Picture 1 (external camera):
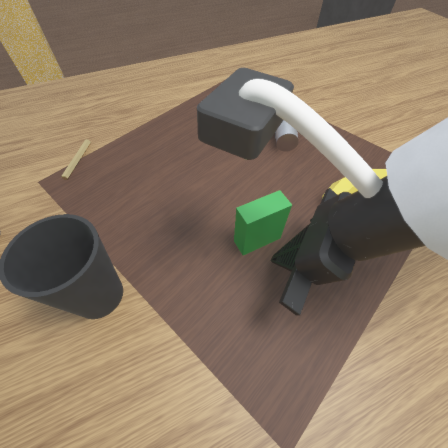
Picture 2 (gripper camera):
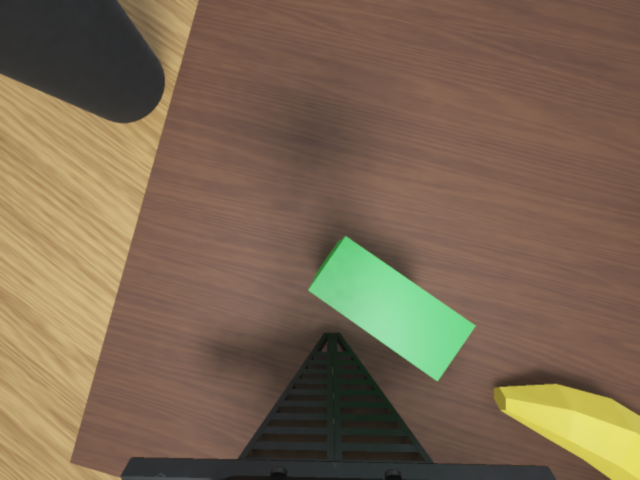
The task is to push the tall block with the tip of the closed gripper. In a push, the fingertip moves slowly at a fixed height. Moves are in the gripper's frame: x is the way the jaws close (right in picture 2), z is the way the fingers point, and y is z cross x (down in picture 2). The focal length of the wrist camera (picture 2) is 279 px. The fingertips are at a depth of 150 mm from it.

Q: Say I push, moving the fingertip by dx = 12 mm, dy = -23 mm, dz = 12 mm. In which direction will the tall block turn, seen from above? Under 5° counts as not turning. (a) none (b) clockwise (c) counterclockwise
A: b
